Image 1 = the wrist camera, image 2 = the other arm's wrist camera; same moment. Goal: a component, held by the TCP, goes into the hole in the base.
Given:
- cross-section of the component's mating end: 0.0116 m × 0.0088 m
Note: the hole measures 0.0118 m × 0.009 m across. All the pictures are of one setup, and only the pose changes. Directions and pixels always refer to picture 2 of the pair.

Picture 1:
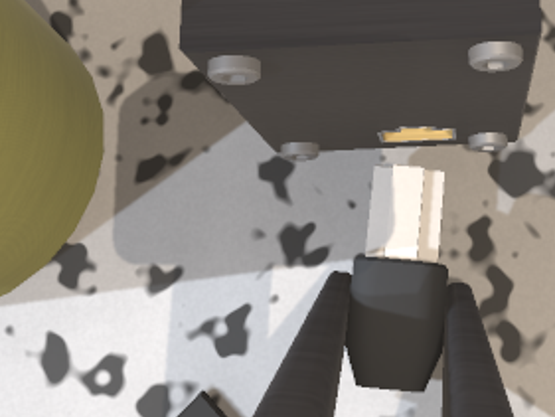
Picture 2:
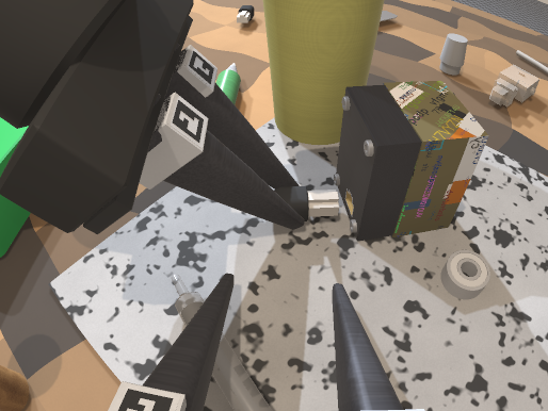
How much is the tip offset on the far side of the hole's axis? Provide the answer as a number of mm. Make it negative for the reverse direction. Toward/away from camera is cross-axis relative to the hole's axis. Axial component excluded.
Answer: 1.1
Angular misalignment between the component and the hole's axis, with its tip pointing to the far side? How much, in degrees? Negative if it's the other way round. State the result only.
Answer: -5
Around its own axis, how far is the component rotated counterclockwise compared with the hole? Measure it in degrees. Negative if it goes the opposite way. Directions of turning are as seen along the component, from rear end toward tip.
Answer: -1
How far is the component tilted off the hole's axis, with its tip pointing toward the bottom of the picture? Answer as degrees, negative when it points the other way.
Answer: 5
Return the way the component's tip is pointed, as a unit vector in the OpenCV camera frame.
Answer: [1.00, -0.03, 0.03]

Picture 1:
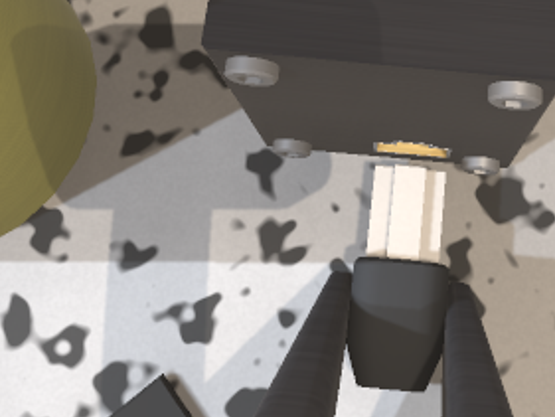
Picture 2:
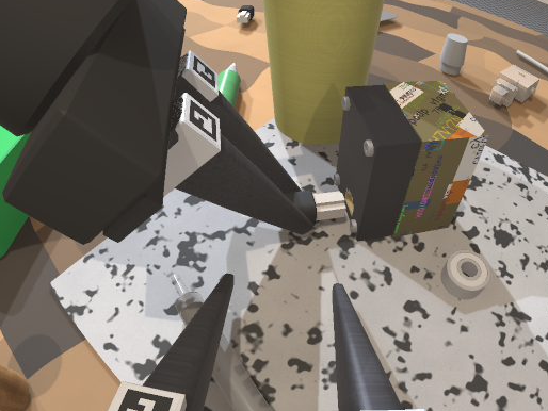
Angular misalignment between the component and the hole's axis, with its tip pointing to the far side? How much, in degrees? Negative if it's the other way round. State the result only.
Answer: 0
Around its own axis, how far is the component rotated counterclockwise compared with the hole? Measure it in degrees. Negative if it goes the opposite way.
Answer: 0
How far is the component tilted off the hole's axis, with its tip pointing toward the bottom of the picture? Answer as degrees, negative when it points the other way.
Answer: 0
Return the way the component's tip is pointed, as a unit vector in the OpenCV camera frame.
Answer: [0.99, -0.11, 0.12]
